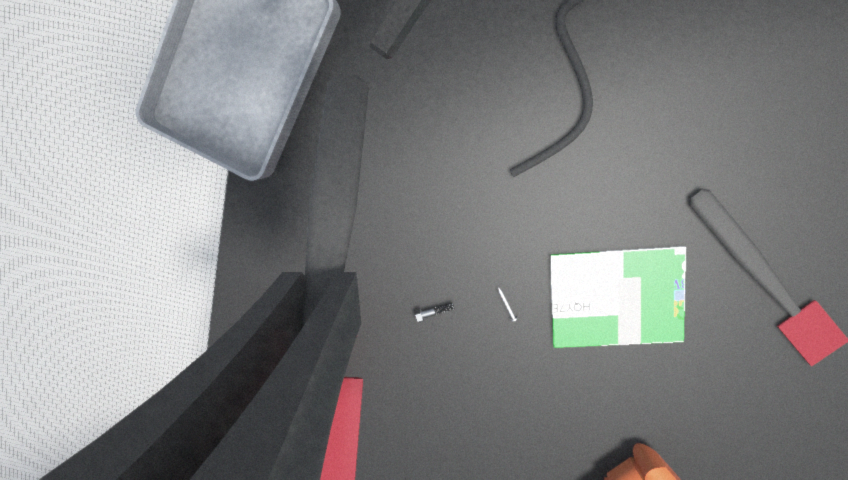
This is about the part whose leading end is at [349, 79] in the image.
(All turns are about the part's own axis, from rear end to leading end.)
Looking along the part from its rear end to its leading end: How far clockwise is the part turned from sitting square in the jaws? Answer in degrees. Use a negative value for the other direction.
8
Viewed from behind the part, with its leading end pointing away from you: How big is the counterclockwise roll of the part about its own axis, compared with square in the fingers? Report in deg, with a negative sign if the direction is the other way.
-8
